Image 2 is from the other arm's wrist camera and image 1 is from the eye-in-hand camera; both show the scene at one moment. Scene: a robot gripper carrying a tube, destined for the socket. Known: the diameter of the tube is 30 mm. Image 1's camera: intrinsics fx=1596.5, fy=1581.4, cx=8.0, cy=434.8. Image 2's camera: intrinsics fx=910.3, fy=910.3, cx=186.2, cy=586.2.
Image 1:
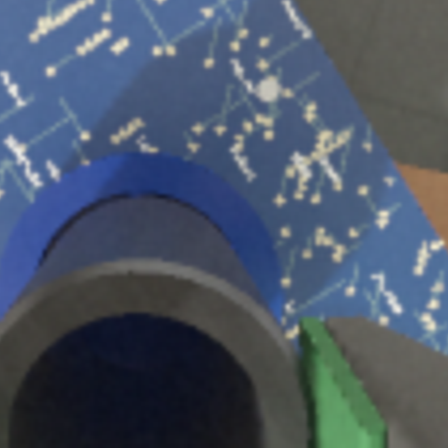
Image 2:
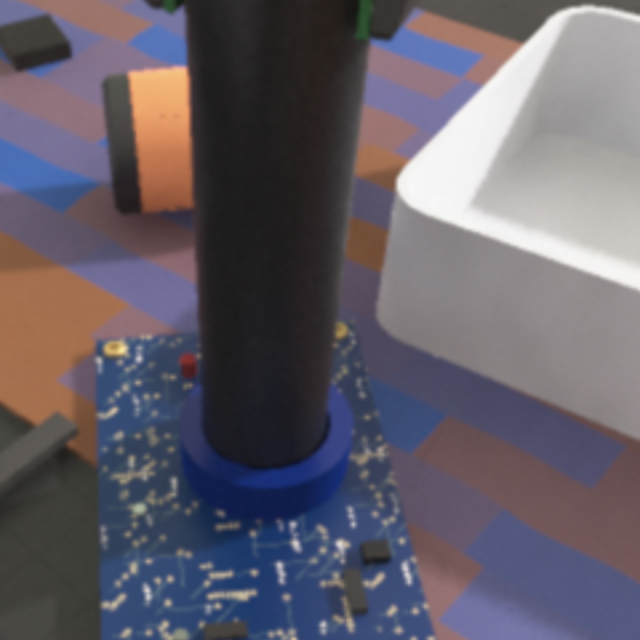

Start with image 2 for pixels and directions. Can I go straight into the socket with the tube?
Yes. It's lined up and straight, so push it straight in.

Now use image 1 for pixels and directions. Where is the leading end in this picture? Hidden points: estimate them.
(142, 298)

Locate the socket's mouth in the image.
(138, 297)

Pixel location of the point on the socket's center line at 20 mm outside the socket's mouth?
(137, 314)

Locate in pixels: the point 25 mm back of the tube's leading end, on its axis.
(141, 319)

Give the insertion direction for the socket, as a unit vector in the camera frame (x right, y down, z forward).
[0.09, -0.20, 0.98]

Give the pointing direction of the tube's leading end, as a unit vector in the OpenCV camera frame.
[0.09, -0.20, 0.98]

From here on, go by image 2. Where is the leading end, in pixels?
(263, 419)

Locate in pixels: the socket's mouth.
(265, 421)

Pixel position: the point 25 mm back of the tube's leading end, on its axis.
(266, 339)

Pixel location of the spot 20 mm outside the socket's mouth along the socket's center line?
(268, 358)

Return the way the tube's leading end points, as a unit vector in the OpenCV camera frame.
[0.04, 0.55, 0.83]

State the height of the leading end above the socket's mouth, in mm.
0

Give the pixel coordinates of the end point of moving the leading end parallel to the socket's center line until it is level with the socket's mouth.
(263, 420)

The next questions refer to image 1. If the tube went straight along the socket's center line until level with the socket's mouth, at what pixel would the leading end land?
(142, 298)

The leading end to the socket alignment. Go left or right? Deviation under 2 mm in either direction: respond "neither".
neither

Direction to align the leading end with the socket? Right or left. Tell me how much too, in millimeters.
1 mm left
